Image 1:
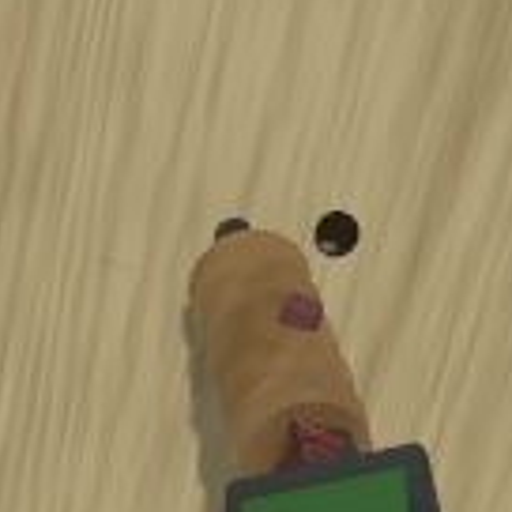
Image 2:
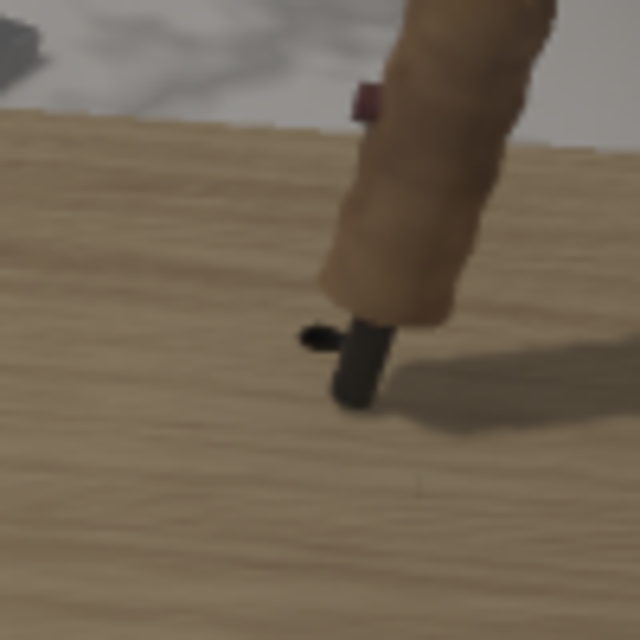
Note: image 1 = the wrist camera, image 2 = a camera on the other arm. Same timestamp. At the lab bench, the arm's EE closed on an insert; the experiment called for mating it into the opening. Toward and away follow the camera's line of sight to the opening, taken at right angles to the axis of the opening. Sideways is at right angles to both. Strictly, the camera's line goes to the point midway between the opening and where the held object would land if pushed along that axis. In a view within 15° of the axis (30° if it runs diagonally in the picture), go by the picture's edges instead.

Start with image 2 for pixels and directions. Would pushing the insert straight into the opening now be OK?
Not yet. Swing the insert's tail end 8 degrees left and 5 degrees towards the camera, pivoting on its leading end. Shift the insert 3.0 mm left and 10.0 mm away from the camera. Then push it straight in.
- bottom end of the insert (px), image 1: (233, 235)
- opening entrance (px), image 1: (336, 234)
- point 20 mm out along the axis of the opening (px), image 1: (377, 300)
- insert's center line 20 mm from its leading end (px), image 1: (267, 338)
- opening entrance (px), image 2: (323, 338)
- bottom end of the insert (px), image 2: (349, 397)
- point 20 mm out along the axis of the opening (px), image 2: (351, 142)
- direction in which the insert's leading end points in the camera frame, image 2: [-0.17, 0.83, 0.54]
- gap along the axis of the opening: 1.1 mm
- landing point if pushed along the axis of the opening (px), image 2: (348, 407)
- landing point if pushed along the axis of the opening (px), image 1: (231, 232)
